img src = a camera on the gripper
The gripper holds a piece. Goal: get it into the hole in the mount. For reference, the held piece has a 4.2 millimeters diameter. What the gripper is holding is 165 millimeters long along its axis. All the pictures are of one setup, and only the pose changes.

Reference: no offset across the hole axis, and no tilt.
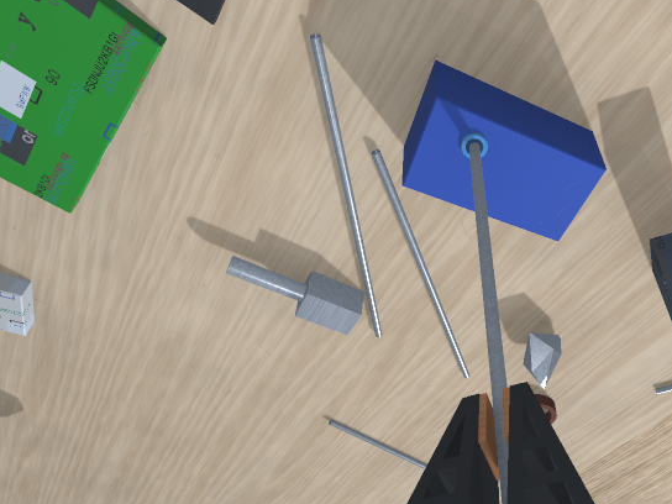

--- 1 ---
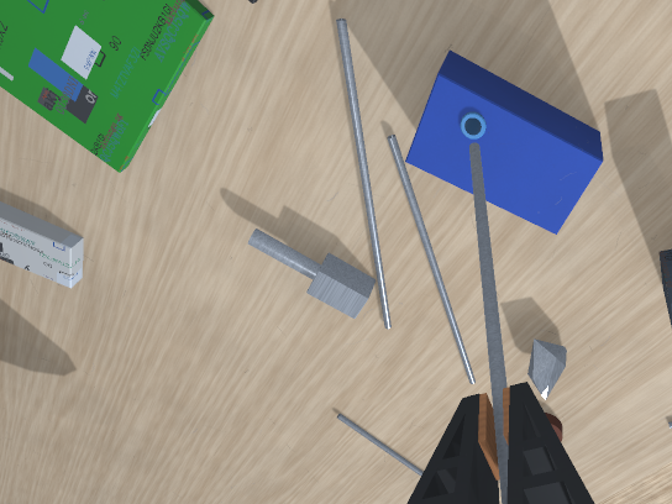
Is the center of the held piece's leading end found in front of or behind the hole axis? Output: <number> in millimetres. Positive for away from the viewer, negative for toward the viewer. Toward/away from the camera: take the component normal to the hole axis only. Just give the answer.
1.3
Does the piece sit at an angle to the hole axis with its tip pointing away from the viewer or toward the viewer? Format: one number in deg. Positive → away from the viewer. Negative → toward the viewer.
-3.6
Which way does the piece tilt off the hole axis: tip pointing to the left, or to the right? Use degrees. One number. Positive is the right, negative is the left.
-10.7
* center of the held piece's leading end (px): (474, 147)
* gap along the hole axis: 15.9 mm

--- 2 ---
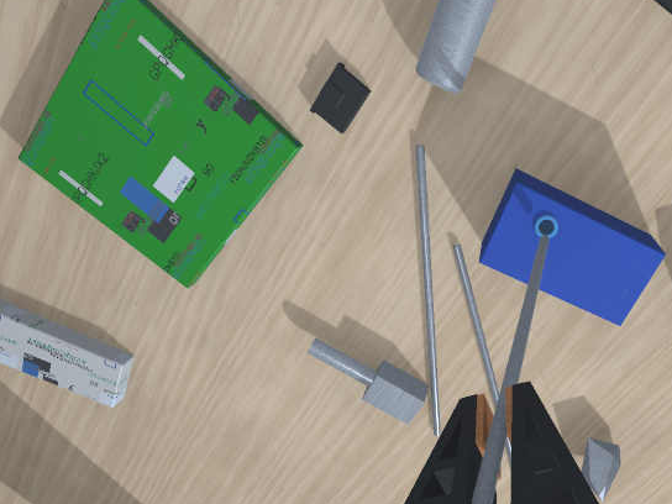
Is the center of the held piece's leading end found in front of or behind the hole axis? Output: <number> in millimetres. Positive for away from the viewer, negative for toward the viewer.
3.4
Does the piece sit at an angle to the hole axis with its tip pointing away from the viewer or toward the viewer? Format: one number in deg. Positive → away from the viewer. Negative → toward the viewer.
-0.7
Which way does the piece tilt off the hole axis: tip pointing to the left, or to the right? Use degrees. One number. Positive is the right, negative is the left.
7.9
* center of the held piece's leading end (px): (544, 239)
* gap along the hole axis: 5.9 mm
